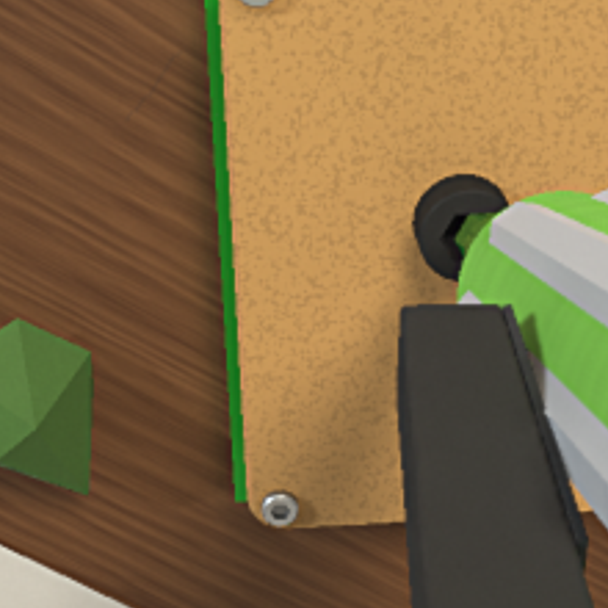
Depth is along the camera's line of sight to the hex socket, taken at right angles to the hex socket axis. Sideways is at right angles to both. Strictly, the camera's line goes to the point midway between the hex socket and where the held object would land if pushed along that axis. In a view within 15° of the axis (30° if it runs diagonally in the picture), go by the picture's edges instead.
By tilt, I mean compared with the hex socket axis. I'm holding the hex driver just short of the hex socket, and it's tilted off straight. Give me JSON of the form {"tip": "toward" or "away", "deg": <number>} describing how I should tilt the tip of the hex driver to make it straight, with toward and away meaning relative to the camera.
{"tip": "toward", "deg": 15.3}
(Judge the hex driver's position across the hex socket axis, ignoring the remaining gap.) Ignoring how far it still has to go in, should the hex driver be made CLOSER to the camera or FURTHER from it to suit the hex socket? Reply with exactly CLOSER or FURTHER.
FURTHER
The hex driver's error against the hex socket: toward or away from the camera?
Toward
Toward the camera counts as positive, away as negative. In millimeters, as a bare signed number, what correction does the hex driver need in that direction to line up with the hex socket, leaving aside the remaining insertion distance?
-4.3
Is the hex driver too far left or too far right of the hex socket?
right
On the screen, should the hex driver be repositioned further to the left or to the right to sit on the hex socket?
It should be repositioned further to the left.
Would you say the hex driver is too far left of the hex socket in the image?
No
